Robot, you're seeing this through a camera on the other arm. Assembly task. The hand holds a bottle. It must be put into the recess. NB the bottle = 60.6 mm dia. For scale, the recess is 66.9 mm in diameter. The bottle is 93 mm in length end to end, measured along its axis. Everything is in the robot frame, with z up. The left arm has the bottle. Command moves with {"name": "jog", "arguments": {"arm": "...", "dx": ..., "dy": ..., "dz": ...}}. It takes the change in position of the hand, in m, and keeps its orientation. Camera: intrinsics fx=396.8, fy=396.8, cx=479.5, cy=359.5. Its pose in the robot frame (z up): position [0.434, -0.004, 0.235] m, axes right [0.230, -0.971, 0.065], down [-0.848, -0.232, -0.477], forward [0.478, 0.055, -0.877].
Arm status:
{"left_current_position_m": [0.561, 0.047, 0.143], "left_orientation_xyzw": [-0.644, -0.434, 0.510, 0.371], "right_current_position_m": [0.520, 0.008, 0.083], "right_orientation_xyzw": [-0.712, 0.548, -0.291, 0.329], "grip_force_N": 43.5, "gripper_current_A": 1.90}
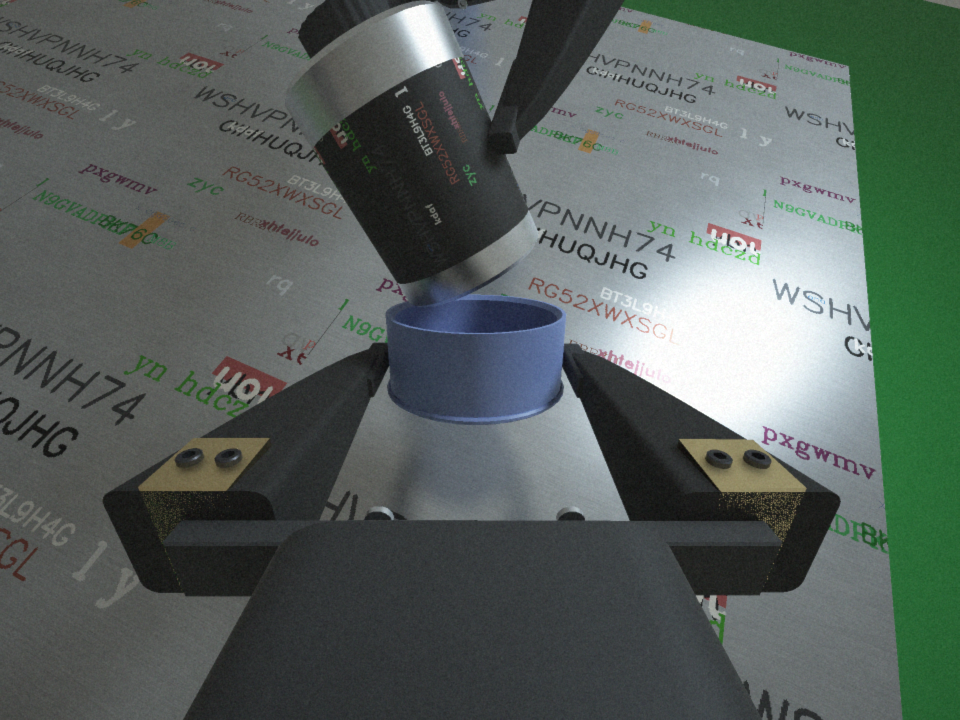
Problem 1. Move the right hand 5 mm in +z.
{"name": "jog", "arguments": {"arm": "right", "dx": 0.000, "dy": 0.000, "dz": 0.005}}
